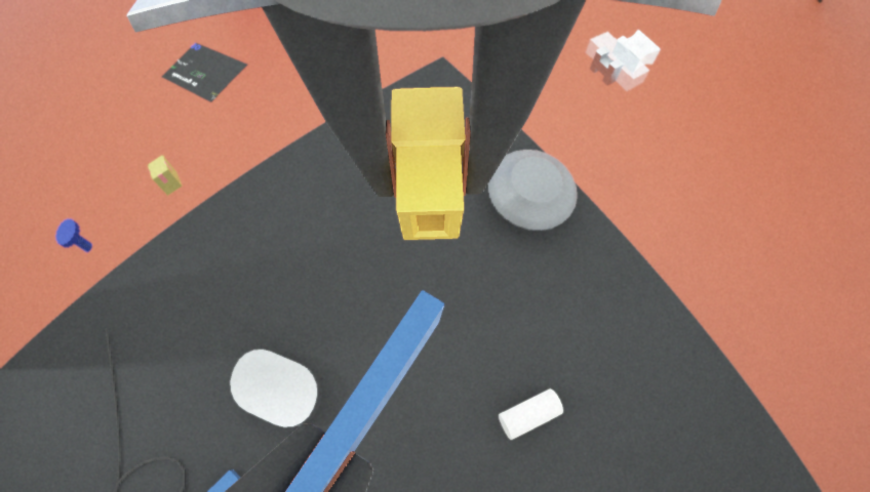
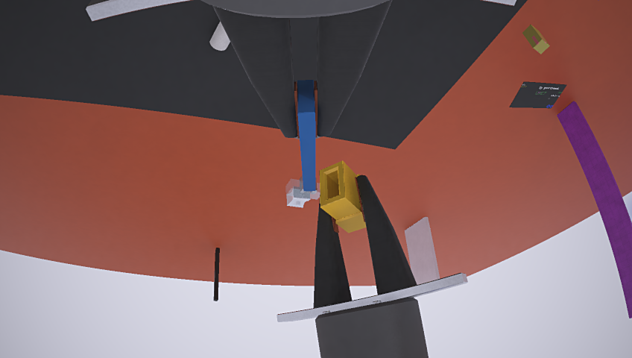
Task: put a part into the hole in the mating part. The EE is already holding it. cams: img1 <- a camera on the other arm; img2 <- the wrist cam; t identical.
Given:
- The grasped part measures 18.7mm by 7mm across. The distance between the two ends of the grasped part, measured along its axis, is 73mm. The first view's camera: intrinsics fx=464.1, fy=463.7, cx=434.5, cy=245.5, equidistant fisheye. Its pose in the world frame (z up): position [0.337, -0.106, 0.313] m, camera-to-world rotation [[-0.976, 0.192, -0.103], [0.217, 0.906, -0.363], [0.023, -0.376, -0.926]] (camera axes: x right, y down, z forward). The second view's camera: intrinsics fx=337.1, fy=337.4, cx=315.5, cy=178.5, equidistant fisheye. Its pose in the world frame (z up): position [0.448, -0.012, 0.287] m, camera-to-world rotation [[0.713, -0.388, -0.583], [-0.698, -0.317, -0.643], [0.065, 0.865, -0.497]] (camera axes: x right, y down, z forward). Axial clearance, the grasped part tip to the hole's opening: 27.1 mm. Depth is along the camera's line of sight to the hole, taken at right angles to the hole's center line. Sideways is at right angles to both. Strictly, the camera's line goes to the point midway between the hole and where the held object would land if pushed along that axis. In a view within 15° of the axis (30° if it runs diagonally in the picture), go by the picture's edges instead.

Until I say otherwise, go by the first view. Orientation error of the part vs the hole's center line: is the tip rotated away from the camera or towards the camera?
away
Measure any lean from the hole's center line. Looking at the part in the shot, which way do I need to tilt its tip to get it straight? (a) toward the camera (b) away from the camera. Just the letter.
a
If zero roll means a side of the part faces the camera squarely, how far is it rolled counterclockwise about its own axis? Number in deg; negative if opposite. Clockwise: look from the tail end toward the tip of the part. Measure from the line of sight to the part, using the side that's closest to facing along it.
6
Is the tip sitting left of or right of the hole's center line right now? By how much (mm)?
0 mm
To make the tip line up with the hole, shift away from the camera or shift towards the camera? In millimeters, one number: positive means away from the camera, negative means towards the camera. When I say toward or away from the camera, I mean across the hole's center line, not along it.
12
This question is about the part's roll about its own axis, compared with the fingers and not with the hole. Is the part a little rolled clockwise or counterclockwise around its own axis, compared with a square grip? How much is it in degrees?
0°
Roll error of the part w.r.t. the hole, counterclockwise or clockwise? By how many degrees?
1° clockwise
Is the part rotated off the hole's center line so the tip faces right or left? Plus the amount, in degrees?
33° right
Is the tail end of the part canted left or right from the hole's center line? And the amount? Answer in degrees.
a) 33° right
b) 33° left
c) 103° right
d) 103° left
b
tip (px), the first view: [431, 306]
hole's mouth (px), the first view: [430, 226]
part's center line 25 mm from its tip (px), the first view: [382, 380]
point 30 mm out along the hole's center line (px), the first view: [433, 320]
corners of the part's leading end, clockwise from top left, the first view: [422, 289], [445, 303], [439, 321], [419, 308]
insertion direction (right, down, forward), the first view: [-0.03, -0.97, 0.25]
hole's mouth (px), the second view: [331, 183]
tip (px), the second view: [309, 177]
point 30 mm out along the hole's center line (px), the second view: [305, 159]
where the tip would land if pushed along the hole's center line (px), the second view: [332, 197]
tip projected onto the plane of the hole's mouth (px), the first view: [429, 214]
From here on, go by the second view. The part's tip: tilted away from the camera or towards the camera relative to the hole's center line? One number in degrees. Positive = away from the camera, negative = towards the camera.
29
